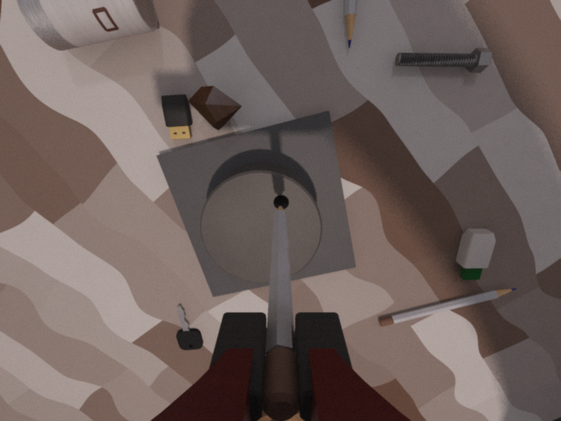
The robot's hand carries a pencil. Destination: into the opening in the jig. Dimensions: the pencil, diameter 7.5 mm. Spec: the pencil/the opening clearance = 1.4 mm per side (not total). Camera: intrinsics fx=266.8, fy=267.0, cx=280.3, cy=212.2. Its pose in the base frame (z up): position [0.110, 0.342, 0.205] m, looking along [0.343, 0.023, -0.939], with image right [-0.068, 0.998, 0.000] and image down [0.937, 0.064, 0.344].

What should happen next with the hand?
It's lined up and straight, so guide it straight in.
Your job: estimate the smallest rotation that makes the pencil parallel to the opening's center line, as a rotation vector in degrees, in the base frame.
[0, 0, 0]
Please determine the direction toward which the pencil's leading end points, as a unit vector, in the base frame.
[0.00, 0.00, -1.00]
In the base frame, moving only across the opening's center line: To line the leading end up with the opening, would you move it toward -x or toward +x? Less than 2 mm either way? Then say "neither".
neither
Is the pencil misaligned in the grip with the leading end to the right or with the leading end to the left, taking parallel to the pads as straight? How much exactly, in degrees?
0 deg
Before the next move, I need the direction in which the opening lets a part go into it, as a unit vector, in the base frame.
[0.00, 0.00, -1.00]
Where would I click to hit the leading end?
[280, 205]
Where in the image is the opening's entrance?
[281, 202]
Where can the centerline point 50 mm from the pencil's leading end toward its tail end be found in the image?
[280, 240]
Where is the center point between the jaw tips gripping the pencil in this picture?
[280, 323]
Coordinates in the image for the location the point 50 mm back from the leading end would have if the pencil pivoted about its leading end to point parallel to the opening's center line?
[280, 240]
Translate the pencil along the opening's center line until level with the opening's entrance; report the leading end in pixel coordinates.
[280, 201]
